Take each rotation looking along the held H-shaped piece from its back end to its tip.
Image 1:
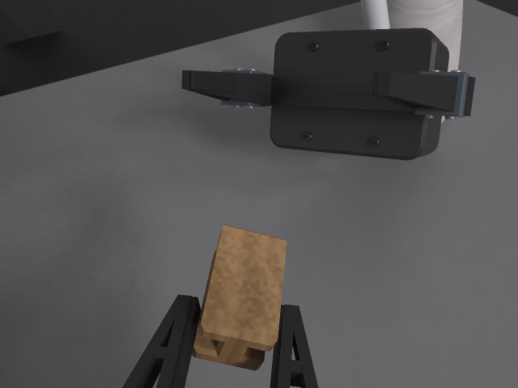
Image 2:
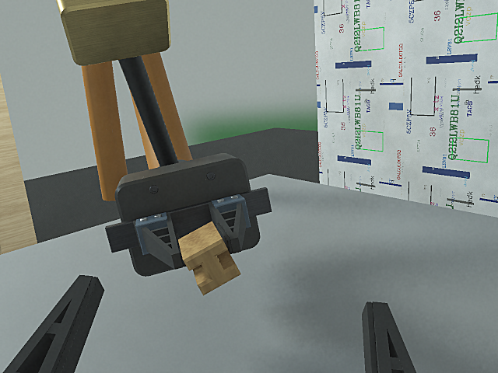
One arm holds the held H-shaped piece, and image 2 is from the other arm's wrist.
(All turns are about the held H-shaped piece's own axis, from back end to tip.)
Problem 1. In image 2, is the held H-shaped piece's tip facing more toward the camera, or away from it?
toward
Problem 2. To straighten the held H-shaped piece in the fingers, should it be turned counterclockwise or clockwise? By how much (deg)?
counterclockwise, 14.9°
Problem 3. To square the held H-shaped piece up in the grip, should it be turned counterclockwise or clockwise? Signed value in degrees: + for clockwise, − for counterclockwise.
-14.9
